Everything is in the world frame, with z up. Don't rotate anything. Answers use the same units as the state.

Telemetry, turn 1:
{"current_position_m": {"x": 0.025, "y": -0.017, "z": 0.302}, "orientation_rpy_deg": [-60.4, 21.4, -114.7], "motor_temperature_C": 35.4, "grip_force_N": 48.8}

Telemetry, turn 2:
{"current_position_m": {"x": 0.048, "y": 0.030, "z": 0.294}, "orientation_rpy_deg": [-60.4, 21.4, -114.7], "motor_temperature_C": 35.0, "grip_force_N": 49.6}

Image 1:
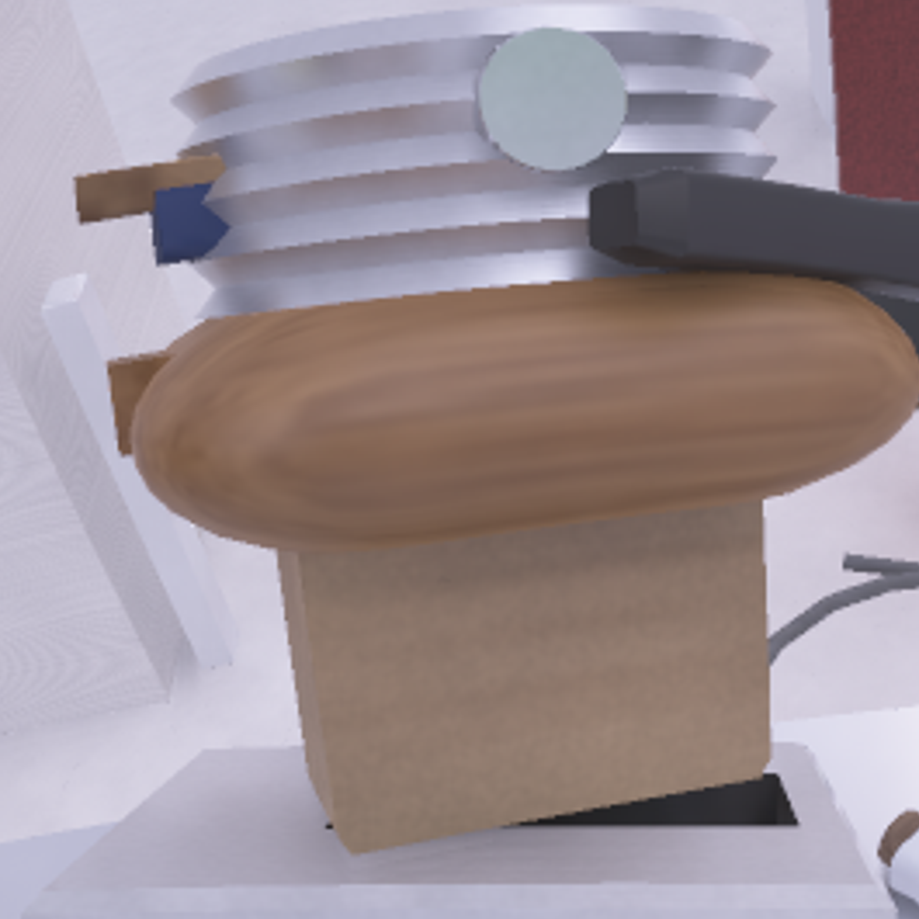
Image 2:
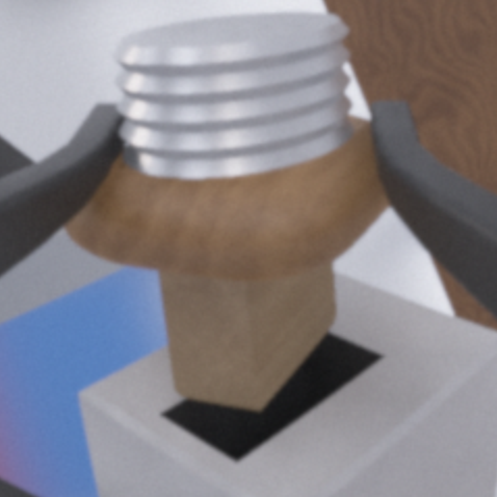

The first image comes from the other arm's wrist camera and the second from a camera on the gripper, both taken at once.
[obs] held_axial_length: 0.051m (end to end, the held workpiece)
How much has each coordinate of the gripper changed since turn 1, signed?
{"x": 0.023, "y": 0.047, "z": -0.008}

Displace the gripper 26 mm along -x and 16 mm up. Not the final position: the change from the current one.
{"x": -0.026, "y": 0.000, "z": 0.016}

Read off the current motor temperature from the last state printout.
35.0 C
